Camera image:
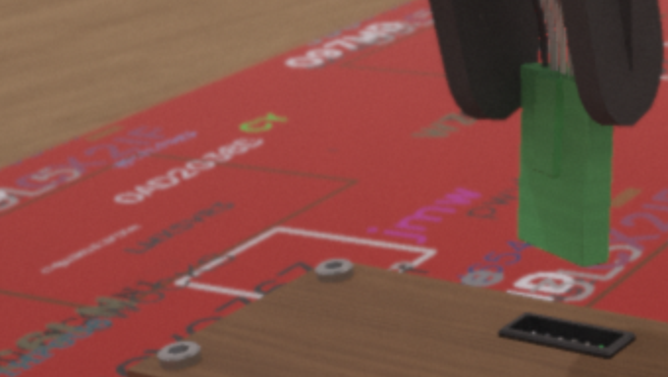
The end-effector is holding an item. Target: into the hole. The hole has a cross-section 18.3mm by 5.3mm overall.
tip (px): (561, 251)
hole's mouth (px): (565, 331)
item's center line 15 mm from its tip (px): (565, 155)
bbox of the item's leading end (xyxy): [515, 234, 609, 268]
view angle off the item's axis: 73.8 degrees
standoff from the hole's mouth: 12 mm
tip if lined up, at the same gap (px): (559, 257)
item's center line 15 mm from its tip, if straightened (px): (553, 158)
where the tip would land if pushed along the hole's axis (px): (568, 324)
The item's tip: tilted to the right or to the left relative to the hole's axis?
left
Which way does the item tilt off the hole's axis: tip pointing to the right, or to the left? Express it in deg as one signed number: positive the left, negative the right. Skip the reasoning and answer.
6.6
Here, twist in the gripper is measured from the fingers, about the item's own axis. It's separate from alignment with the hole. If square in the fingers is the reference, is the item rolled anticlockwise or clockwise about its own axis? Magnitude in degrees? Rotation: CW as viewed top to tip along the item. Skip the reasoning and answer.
clockwise, 27.0 degrees
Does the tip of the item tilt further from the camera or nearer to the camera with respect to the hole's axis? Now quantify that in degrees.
nearer, 5.8 degrees
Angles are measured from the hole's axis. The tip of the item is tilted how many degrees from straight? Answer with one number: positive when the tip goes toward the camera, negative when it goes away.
+5.8°
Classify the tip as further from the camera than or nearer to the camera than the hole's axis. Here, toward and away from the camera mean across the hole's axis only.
further
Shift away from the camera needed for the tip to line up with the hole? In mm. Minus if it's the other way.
-2
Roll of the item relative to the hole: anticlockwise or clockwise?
clockwise
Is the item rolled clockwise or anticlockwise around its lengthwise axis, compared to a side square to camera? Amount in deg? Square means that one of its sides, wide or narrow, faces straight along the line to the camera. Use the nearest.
anticlockwise, 34.3 degrees
